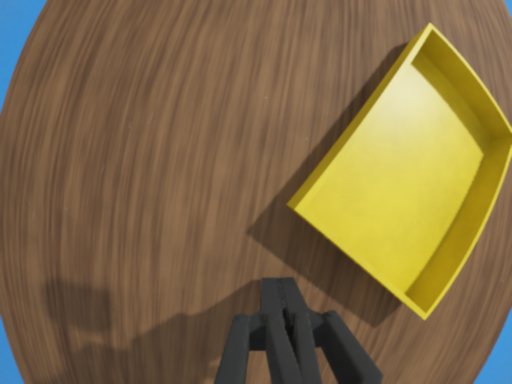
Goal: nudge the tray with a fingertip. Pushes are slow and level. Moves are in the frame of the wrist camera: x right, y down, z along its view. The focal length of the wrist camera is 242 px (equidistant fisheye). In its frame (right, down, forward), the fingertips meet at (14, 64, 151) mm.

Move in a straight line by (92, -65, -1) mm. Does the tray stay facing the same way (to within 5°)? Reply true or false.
true

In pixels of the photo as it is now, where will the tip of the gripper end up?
(404, 189)
